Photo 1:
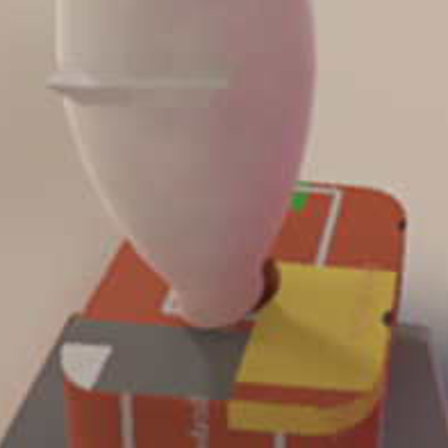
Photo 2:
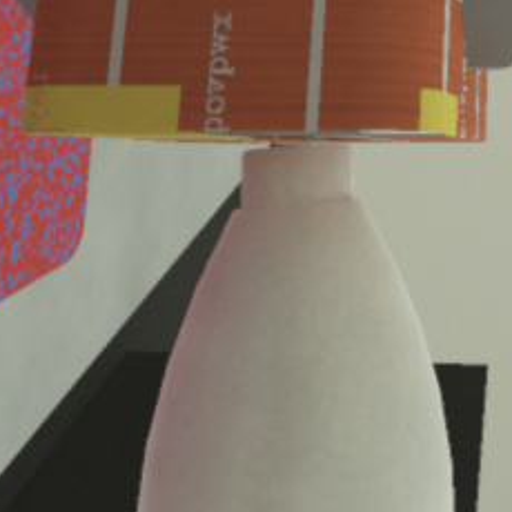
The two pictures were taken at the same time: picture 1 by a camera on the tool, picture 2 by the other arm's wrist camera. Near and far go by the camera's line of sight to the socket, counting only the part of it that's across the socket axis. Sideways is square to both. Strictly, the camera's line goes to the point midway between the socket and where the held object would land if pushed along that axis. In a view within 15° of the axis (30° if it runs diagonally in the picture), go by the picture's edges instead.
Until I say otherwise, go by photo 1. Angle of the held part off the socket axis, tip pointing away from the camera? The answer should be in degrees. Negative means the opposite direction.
-1.4

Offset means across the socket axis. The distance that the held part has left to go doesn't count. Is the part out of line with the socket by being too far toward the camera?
Yes

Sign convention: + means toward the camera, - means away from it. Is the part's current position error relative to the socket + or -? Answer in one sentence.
The error is +.
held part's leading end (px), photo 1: (220, 295)

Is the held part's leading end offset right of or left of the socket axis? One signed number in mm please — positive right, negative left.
-2

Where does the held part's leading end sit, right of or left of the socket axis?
left
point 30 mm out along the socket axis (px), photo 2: (285, 399)
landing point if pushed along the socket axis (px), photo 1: (220, 302)
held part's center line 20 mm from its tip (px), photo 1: (208, 181)
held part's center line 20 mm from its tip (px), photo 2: (300, 326)
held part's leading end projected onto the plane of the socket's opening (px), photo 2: (298, 136)

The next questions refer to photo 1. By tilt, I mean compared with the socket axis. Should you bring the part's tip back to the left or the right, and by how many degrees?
The left, 4.6°

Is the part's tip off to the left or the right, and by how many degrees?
The right, 4.6°
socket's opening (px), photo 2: (302, 138)
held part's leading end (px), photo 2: (298, 147)
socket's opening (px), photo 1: (235, 282)
